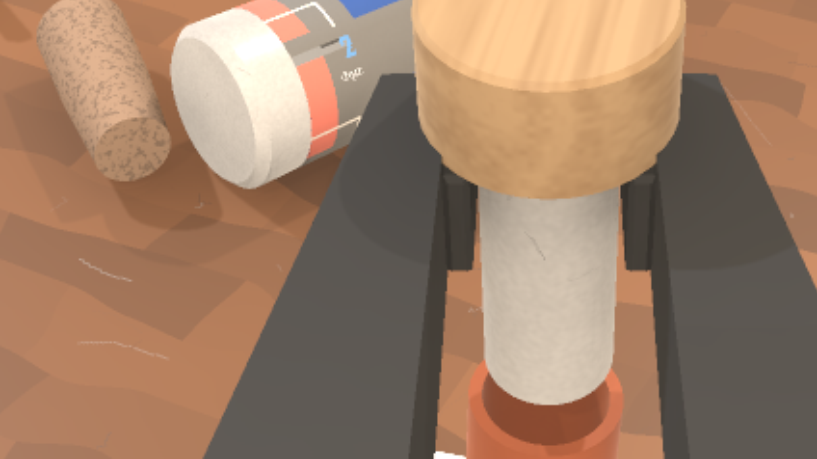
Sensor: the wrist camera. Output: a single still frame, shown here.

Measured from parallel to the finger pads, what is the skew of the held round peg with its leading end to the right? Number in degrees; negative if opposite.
0
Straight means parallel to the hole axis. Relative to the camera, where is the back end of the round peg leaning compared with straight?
Toward the camera
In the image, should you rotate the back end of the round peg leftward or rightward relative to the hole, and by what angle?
Rightward, 3°
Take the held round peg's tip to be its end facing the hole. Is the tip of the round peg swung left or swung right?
It's swung right.
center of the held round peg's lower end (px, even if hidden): (548, 360)
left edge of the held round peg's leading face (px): (498, 357)
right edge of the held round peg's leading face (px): (599, 362)
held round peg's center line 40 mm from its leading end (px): (548, 17)
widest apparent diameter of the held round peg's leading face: 101 px
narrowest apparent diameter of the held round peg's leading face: 81 px
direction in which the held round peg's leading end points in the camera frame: [0.00, 0.83, 0.55]
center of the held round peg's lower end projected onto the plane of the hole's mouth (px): (546, 394)
